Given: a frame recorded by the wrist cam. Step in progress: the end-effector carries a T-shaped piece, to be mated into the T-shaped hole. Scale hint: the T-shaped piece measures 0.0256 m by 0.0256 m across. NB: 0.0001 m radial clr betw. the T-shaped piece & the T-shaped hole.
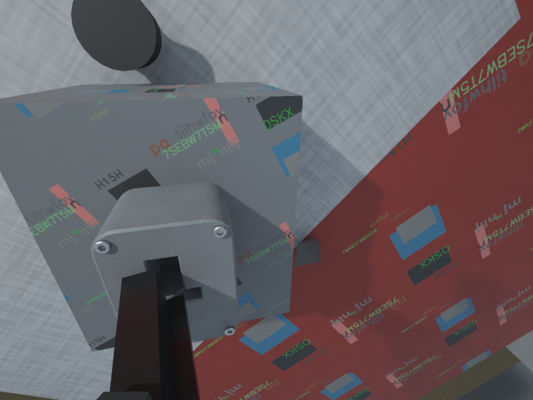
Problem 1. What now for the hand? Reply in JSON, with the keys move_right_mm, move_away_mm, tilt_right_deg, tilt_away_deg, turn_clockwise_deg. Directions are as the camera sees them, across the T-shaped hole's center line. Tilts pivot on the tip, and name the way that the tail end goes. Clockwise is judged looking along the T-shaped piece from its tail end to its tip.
{"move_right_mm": 6.6, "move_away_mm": -3.1, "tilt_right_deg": -9, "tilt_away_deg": -1, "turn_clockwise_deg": 2}
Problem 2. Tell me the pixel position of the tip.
(148, 295)
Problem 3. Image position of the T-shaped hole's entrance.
(167, 283)
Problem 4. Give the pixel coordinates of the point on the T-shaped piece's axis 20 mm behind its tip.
(148, 341)
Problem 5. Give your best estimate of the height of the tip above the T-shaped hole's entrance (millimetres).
3.9
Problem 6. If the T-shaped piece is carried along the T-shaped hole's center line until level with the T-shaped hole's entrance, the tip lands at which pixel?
(149, 287)
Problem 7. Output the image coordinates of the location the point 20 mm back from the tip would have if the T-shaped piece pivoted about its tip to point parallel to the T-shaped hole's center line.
(137, 341)
